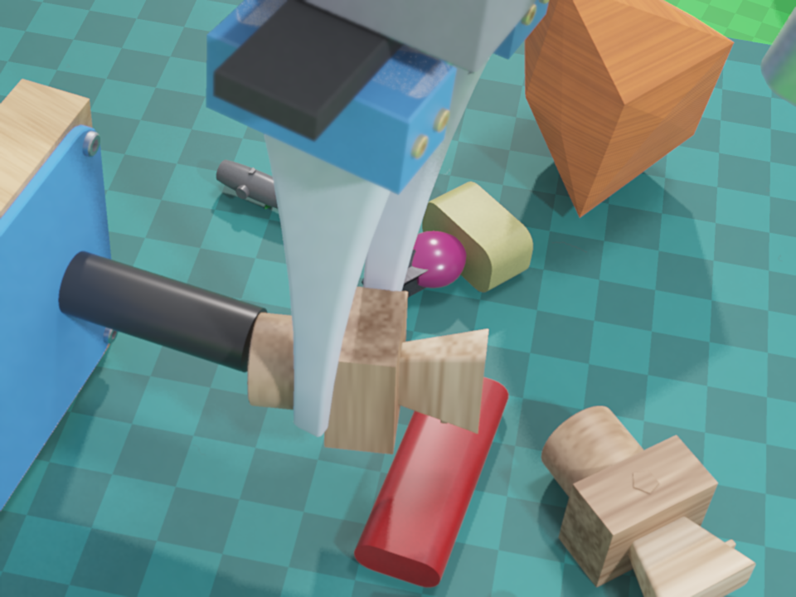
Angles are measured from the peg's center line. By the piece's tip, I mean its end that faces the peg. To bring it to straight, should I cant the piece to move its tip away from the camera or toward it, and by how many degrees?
Tip away from the camera, 6°

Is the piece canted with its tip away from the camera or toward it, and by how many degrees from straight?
Tip toward the camera, 6°

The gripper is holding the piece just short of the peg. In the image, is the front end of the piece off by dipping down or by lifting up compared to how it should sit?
down

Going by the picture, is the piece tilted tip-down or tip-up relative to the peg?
tip-down

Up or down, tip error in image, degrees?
Down 12°

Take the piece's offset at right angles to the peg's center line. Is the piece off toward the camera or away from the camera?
toward the camera

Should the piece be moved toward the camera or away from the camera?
away from the camera

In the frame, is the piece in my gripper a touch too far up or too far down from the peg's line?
down
